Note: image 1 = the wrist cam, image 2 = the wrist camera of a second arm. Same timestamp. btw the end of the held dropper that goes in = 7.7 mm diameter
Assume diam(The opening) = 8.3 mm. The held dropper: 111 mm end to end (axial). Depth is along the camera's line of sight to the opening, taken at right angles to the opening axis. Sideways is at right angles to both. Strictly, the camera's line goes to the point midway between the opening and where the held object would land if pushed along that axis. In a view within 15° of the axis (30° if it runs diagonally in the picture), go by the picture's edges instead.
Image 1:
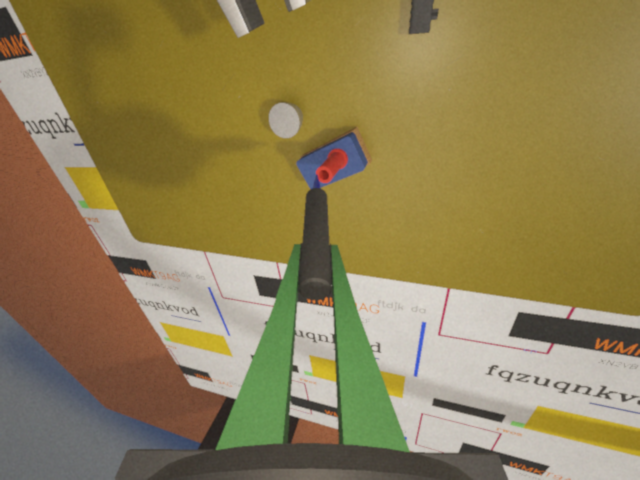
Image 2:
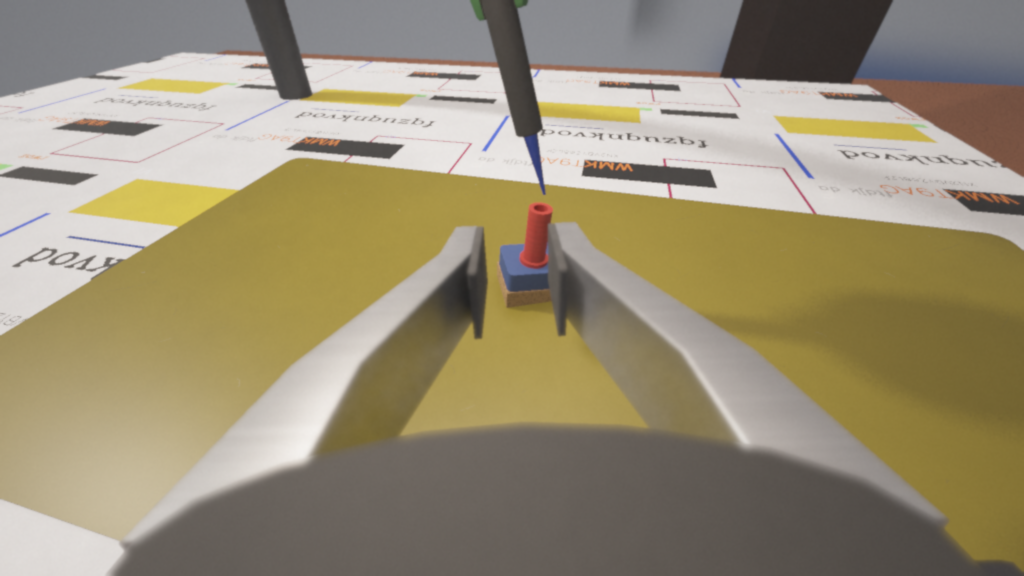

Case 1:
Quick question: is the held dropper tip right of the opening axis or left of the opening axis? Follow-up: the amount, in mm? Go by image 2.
0.9 mm right

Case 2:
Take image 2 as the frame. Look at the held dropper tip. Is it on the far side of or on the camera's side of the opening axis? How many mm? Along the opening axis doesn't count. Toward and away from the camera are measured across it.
4.2 mm to the camera's side

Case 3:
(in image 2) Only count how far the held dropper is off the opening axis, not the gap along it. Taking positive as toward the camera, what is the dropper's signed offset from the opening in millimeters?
+4.2 mm

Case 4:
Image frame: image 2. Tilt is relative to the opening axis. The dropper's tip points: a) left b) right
b

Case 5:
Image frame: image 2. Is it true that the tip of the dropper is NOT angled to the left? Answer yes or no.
yes

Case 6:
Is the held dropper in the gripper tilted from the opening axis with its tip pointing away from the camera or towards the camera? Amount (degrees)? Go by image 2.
5° towards

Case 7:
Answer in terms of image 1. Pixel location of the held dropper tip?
(316, 175)

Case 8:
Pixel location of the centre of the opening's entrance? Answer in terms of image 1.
(324, 174)

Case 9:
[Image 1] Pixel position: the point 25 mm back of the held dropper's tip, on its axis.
(316, 191)

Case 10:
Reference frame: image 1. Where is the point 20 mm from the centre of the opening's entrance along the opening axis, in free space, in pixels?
(314, 186)

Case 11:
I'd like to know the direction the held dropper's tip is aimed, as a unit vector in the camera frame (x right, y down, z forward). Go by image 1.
[0.01, -0.61, 0.79]

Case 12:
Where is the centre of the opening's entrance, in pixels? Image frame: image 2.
(540, 208)

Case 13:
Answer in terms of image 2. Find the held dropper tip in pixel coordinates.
(544, 194)

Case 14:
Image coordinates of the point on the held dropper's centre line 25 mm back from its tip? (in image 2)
(533, 146)

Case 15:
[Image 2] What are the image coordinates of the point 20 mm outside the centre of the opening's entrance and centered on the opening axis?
(545, 173)

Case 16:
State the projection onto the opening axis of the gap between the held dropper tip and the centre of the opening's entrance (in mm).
10.4

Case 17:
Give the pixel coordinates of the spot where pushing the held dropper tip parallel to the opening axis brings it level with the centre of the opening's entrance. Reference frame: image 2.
(542, 212)

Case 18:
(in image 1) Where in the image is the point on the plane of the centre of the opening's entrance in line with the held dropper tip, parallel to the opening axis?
(321, 169)
